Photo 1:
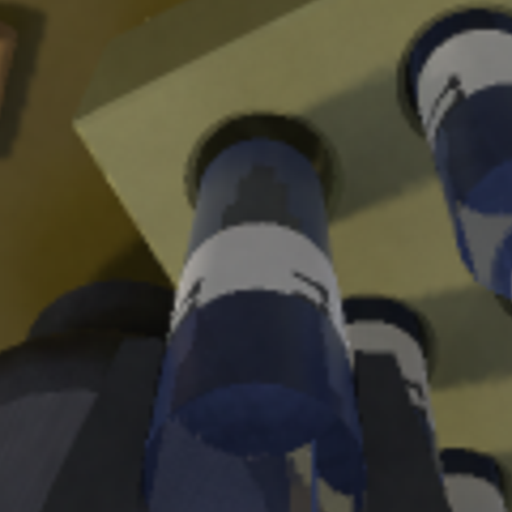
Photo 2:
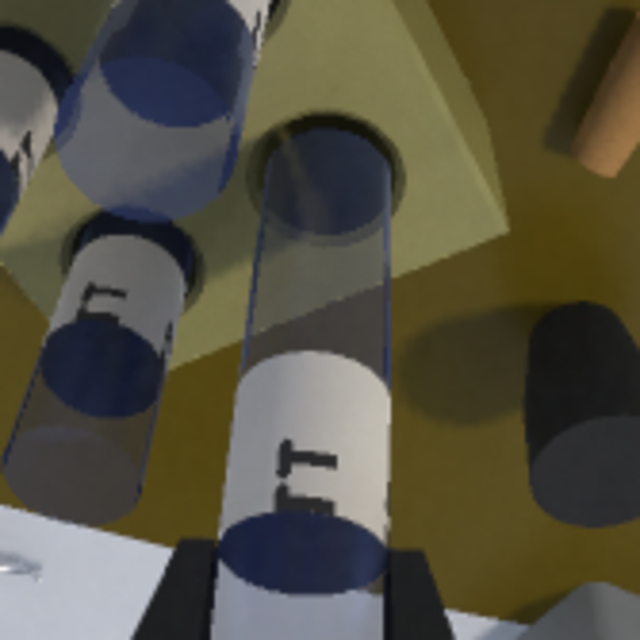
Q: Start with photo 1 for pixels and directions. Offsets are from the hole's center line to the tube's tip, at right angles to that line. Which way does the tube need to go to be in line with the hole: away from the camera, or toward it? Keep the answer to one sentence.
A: It needs to go toward the camera.
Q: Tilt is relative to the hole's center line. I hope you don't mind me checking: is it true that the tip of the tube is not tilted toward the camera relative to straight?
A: Yes
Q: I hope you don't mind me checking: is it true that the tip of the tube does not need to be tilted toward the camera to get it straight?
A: No
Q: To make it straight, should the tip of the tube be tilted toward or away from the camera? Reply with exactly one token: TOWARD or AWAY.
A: TOWARD
